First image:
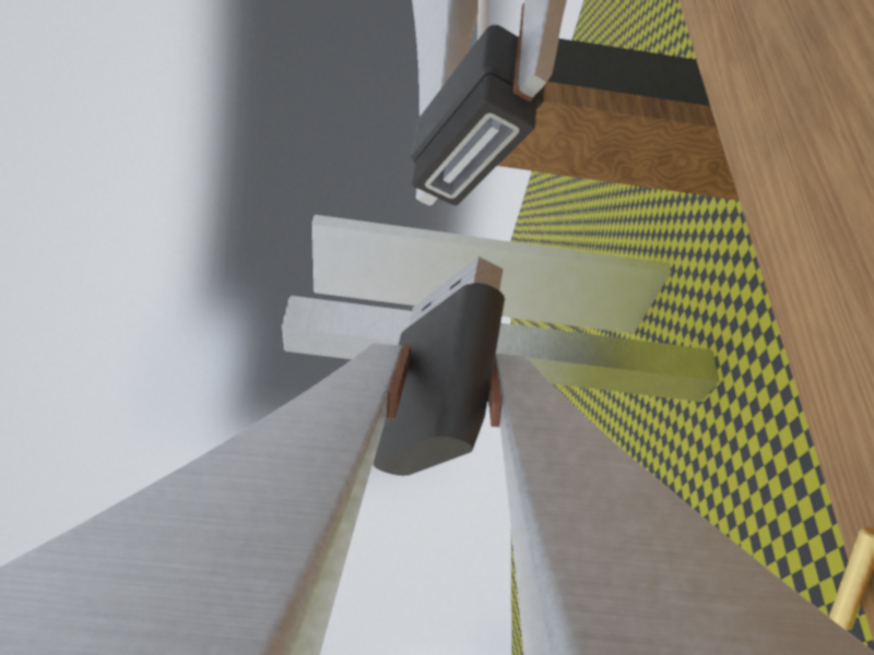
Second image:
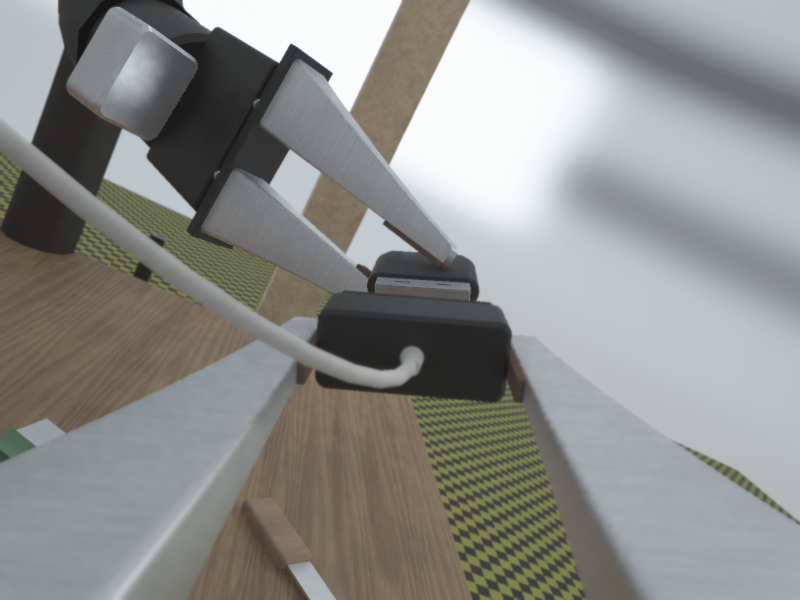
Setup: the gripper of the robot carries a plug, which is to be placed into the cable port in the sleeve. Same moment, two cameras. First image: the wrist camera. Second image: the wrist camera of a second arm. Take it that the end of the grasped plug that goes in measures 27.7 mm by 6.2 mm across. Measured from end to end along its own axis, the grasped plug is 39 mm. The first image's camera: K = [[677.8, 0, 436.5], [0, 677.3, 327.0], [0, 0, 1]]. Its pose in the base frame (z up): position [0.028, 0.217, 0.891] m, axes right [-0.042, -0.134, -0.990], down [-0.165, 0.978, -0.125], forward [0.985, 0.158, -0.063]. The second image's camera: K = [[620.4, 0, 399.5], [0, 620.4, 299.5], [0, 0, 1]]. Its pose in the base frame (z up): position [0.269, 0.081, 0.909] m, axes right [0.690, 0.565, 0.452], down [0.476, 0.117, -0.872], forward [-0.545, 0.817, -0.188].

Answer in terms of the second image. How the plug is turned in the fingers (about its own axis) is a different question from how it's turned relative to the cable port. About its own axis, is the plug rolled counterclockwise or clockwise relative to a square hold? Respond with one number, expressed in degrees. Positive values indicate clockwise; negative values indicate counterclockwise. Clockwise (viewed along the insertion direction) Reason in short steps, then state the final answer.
Across its leading end, its midline runs from (374, 293) to (469, 299)
Square in the fingers, that would run from (381, 271) to (461, 321)
So it's rolled about 29° clockwise
Final answer: 29

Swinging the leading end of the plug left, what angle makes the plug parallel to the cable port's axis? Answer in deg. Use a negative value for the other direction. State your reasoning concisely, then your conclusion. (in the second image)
Leading end at (422, 296)
30 mm back along its center line: (425, 270)
If it were straight, that would be at (423, 276)
The difference has a component of 1.6 px right
At about 2.97 px/mm, that's 1.6 / 2.97 = 0.5 mm
Its rear end leans asin(0.5 / 30) = 1° that way, so its leading end points left
Final answer: -1

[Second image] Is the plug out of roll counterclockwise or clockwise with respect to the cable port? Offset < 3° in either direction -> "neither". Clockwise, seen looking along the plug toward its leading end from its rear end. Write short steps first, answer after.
Across its leading end, its midline runs from (374, 293) to (469, 299)
Matched to the cable port, that would run from (374, 292) to (469, 300)
So it's rolled about 1° clockwise
Final answer: neither

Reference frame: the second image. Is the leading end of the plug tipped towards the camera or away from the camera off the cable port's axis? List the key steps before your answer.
Leading end at (422, 296)
30 mm back along its center line: (425, 270)
If it were straight, that would be at (423, 276)
The difference has a component of 5.7 px towards the camera
At about 2.91 px/mm, that's 5.7 / 2.91 = 2.0 mm
Its rear end leans asin(2.0 / 30) = 4° that way, so its leading end points away from the camera
Final answer: Away

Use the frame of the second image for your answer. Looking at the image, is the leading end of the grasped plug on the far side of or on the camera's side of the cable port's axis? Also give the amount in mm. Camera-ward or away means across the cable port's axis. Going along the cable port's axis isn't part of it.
1.6 mm to the far side

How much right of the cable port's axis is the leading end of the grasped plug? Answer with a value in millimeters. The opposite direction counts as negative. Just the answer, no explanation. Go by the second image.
1.5
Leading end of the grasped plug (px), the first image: (455, 288)
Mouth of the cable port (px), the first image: (469, 159)
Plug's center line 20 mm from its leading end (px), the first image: (438, 369)
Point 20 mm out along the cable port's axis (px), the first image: (460, 225)
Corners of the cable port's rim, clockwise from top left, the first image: (489, 116), (514, 130), (451, 195), (428, 184)
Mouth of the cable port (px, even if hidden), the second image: (414, 324)
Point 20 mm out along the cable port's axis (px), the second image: (416, 303)
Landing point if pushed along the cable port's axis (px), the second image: (420, 331)
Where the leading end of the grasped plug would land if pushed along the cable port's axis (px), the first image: (471, 165)

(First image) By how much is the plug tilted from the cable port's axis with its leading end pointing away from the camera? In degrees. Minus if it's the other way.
1

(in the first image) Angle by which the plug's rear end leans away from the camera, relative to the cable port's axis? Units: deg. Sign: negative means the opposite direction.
-1
